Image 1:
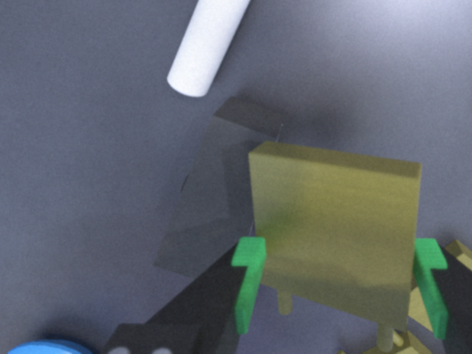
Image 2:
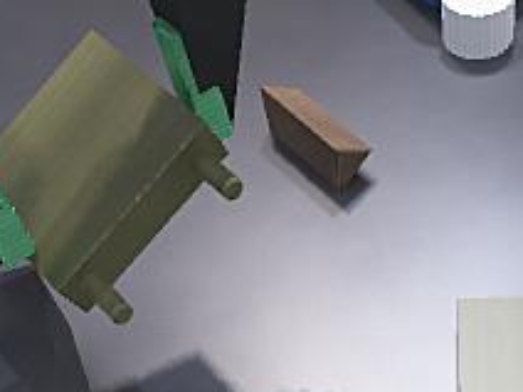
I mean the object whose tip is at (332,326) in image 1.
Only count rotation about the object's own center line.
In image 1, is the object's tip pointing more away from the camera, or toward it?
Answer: Away
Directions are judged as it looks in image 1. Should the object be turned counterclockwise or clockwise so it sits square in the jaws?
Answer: Counterclockwise
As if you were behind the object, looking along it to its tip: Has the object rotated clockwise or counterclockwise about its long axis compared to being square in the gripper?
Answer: Clockwise
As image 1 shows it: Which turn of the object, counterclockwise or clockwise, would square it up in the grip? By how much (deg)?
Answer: 20 deg counterclockwise
